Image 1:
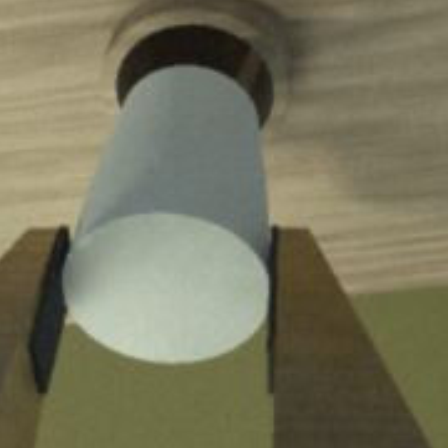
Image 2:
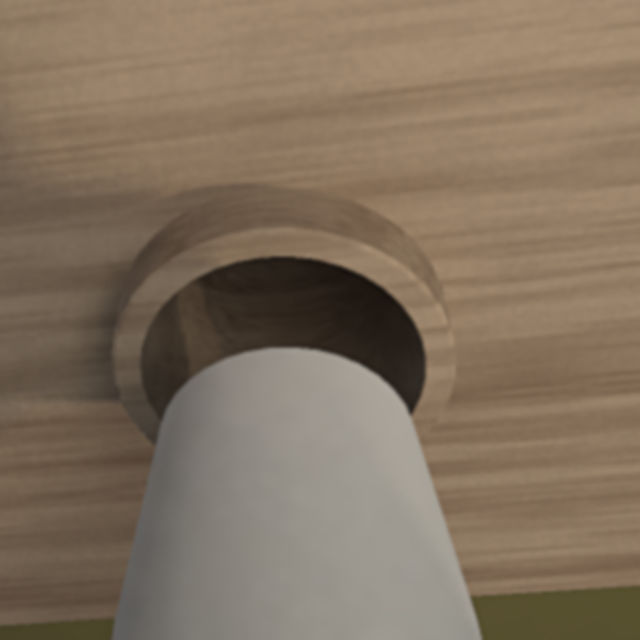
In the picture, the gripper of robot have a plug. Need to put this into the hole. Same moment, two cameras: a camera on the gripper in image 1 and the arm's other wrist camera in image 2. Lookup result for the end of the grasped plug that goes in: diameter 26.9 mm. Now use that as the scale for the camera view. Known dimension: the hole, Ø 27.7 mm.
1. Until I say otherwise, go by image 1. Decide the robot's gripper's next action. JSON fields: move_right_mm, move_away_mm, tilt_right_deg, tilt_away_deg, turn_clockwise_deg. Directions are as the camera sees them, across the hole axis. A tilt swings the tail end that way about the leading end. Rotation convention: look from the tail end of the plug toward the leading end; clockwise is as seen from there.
{"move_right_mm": 0.2, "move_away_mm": 0.2, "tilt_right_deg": 0, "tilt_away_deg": 0, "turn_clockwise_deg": 0}
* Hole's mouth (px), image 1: (195, 92)
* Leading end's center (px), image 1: (190, 123)
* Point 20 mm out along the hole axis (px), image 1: (185, 162)
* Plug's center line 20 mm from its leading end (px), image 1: (179, 199)
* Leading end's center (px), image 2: (286, 446)
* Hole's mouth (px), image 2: (282, 371)
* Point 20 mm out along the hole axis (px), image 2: (289, 544)
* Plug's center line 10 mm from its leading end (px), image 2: (290, 539)
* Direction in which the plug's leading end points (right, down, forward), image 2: [0.06, -0.46, 0.89]
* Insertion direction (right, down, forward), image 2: [0.06, -0.46, 0.89]
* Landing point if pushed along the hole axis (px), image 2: (283, 373)
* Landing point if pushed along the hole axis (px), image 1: (194, 91)

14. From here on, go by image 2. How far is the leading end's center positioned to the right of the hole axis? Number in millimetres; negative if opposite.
0.1

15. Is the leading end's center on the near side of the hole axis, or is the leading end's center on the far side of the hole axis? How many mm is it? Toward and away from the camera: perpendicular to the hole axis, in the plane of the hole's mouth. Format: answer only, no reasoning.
0.2 mm to the far side
